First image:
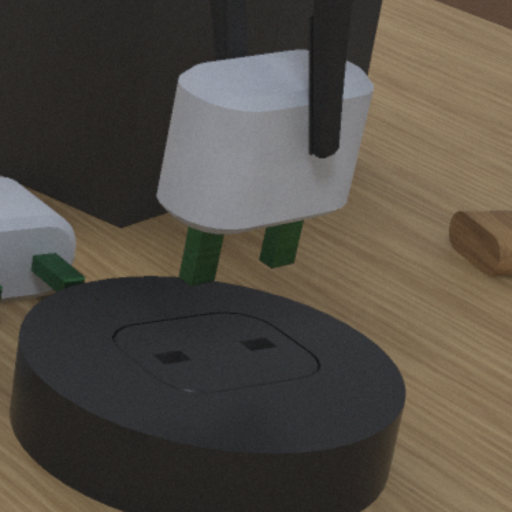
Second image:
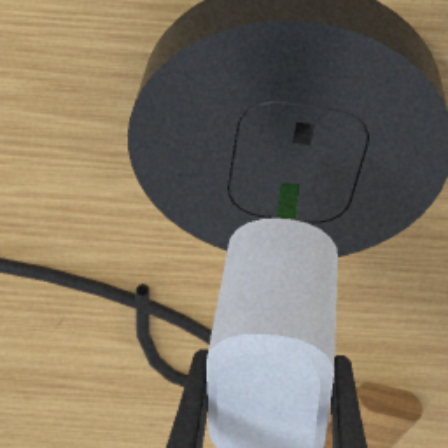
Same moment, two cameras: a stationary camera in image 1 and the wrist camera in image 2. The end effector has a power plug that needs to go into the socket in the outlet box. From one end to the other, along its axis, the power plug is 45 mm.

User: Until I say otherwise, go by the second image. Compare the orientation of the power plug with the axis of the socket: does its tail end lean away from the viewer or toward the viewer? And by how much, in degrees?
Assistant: Toward, 1°

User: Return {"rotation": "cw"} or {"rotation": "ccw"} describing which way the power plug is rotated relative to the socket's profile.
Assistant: {"rotation": "ccw"}

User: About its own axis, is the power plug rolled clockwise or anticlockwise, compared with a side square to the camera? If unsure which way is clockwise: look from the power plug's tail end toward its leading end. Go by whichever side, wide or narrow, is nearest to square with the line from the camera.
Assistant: Anticlockwise
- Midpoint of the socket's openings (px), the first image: [215, 350]
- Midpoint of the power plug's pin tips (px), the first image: [236, 272]
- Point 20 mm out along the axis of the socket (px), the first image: [230, 264]
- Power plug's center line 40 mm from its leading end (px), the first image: [274, 93]
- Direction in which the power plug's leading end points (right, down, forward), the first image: [-0.10, 0.89, 0.44]
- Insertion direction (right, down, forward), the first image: [-0.08, 0.91, 0.40]
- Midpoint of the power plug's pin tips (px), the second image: [287, 225]
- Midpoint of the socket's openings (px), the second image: [296, 166]
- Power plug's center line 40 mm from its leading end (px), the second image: [269, 393]
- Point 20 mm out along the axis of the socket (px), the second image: [294, 228]
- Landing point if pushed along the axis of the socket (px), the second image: [289, 167]
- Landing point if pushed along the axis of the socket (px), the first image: [222, 353]
